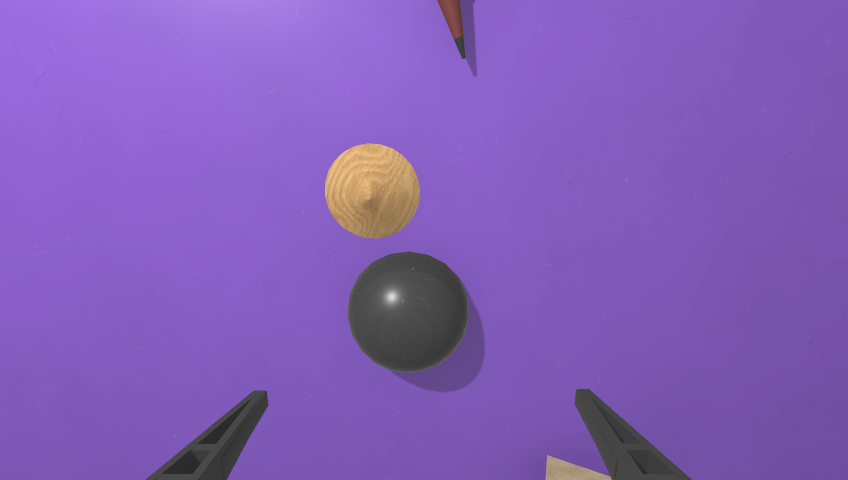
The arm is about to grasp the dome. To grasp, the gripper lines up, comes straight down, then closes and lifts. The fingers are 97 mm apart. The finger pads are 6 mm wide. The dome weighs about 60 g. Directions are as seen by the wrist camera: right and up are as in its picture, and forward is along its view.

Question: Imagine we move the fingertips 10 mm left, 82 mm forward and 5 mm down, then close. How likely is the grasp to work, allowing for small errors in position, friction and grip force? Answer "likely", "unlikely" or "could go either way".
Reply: unlikely
